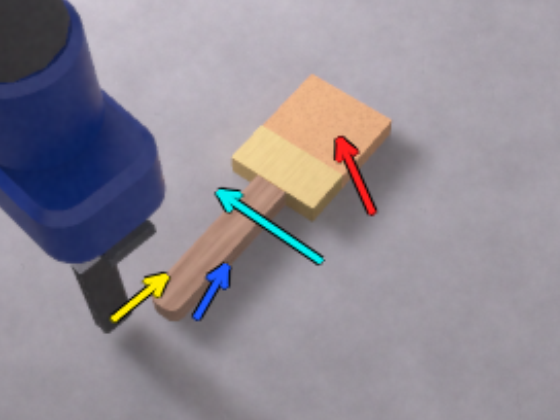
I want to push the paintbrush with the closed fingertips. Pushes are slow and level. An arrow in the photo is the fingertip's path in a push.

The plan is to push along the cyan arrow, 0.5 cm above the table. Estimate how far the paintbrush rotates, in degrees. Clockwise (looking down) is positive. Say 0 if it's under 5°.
27
